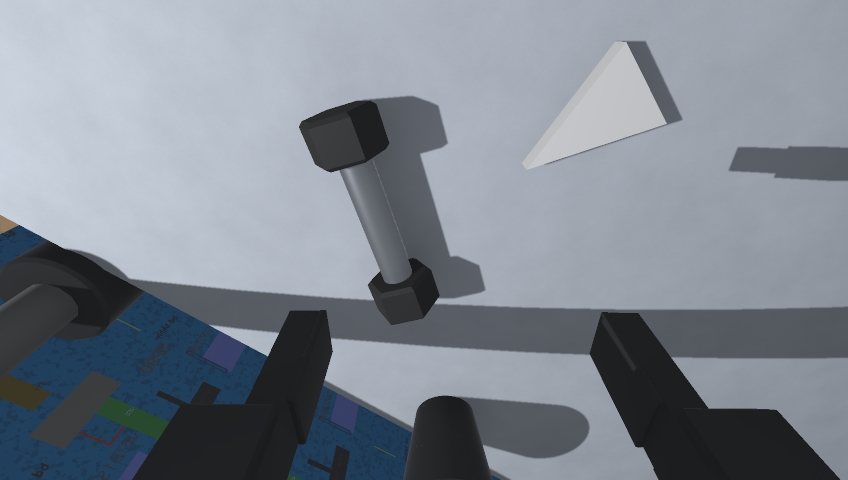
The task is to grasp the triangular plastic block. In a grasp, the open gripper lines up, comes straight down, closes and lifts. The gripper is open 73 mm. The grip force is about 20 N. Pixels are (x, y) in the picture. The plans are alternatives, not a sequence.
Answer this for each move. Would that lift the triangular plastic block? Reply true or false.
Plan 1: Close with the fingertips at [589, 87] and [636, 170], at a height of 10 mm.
false
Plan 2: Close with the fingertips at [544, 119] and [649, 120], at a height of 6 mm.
false
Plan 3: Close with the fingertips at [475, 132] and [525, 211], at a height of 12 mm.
false
